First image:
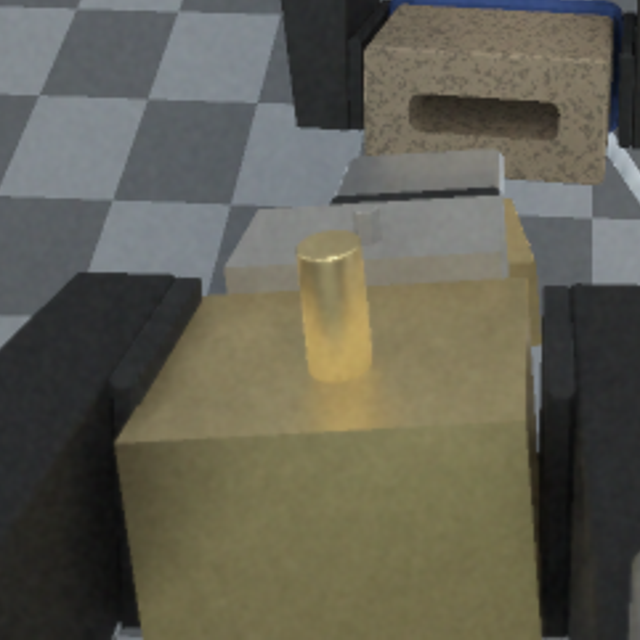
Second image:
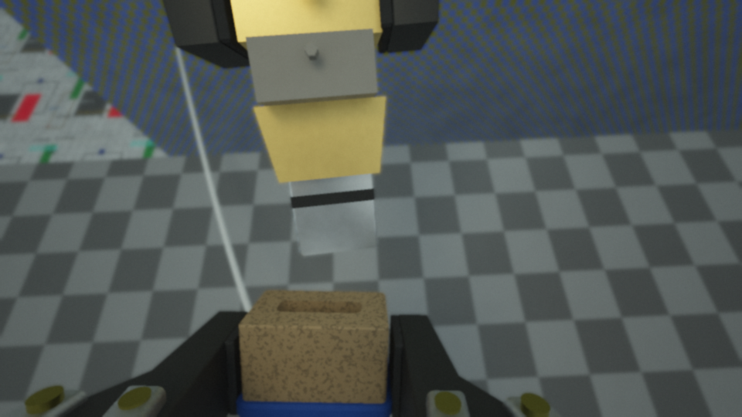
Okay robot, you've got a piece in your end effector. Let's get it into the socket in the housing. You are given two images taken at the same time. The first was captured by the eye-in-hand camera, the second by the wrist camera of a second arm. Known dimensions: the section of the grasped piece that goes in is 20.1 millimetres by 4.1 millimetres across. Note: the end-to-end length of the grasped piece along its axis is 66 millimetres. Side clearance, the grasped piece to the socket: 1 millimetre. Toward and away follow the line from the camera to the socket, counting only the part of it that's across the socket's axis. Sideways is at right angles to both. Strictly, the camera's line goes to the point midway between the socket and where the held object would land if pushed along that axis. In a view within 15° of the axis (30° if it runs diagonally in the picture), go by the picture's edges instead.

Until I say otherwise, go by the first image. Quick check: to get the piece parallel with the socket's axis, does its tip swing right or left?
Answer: Right
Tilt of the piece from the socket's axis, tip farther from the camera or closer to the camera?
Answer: Farther
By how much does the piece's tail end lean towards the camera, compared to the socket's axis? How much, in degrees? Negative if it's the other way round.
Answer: 6
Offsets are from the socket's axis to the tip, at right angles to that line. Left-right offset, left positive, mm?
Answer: 4.6 mm
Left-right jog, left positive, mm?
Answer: -4.6 mm
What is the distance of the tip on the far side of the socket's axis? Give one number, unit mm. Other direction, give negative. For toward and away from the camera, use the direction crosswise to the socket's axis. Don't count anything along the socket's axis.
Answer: 2.1
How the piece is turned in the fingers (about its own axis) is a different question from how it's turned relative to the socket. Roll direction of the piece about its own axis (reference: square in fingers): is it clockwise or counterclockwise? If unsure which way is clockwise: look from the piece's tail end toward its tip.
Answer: Counterclockwise
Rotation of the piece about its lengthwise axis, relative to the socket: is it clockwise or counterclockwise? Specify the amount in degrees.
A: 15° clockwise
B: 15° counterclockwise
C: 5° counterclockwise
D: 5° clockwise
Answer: C
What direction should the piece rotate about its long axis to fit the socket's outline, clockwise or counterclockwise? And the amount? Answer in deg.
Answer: 5° clockwise
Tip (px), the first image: (426, 166)
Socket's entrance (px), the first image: (483, 116)
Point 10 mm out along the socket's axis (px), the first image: (472, 147)
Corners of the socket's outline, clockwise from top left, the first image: (408, 92), (560, 102), (558, 141), (409, 131)
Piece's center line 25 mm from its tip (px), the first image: (404, 259)
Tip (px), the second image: (339, 249)
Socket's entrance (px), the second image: (320, 306)
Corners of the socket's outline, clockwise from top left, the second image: (281, 300), (361, 302), (361, 313), (274, 311)
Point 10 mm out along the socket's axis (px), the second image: (319, 270)
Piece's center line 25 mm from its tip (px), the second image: (327, 150)
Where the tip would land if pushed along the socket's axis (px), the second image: (339, 306)
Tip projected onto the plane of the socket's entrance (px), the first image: (449, 116)
